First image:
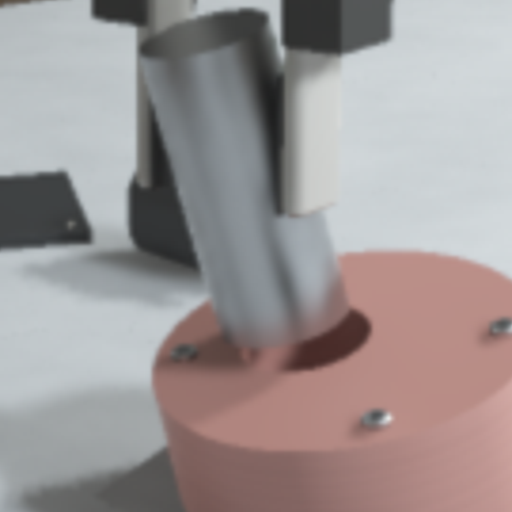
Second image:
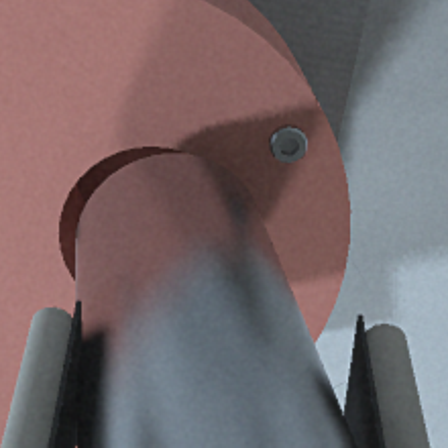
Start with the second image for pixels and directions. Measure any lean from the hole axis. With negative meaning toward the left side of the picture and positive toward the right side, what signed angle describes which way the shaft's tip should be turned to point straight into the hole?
+5°

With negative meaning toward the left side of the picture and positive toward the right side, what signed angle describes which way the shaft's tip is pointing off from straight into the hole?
-5°

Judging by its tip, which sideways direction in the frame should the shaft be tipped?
Right

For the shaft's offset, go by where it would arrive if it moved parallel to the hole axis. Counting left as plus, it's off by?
-3.2 mm

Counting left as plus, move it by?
3.2 mm

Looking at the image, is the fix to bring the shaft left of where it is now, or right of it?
The fix is to bring it left.

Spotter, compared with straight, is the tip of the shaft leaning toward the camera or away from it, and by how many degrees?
Toward the camera, 3°

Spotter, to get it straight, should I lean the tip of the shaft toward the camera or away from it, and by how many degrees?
Away from the camera, 3°

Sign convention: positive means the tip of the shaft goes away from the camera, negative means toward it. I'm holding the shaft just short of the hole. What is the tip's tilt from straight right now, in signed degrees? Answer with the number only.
-3

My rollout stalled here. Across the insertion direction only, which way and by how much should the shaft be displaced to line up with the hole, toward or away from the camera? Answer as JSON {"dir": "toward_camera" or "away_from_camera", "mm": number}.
{"dir": "away_from_camera", "mm": 1.5}
